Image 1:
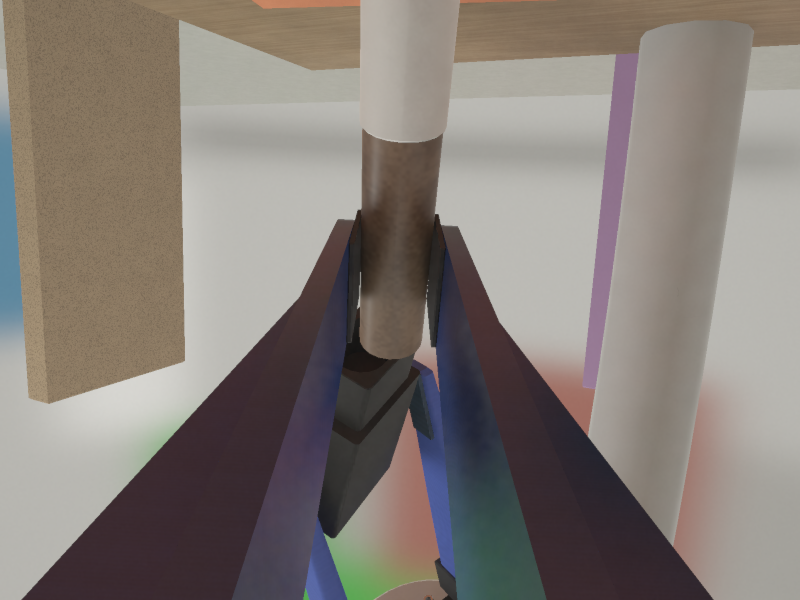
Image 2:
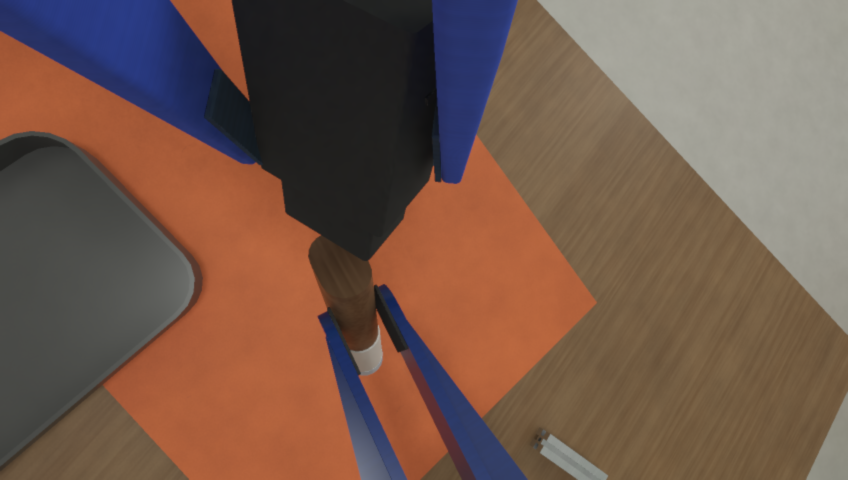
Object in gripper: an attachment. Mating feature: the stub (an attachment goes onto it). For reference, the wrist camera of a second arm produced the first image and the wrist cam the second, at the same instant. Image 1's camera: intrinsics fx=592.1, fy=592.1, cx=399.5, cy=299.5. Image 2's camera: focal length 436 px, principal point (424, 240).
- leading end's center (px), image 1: (366, 342)
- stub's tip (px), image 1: (391, 326)
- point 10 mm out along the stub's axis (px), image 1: (390, 352)
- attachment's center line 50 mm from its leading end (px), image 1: (343, 442)
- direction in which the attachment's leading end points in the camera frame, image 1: [0.20, -0.75, -0.63]
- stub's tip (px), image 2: (339, 263)
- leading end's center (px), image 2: (346, 214)
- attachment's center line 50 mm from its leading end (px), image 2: (352, 76)
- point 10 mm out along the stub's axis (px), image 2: (336, 248)
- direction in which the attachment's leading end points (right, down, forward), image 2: [-0.18, 0.57, 0.80]
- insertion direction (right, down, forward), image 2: [-0.05, 0.50, 0.86]
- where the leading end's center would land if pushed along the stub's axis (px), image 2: (350, 236)
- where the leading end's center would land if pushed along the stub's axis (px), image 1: (367, 307)
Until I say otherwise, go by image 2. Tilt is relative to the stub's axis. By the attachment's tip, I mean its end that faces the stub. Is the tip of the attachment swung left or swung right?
It's swung left.
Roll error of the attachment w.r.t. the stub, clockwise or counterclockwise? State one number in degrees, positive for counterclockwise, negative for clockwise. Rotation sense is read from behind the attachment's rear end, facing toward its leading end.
28.5
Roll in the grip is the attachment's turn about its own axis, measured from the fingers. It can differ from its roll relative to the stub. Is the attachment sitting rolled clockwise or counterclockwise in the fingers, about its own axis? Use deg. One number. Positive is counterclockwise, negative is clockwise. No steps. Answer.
-22.9
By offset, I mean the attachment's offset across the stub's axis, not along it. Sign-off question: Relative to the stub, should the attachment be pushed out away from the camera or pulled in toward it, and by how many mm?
In toward the camera, 9.1 mm
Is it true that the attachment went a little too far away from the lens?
Yes
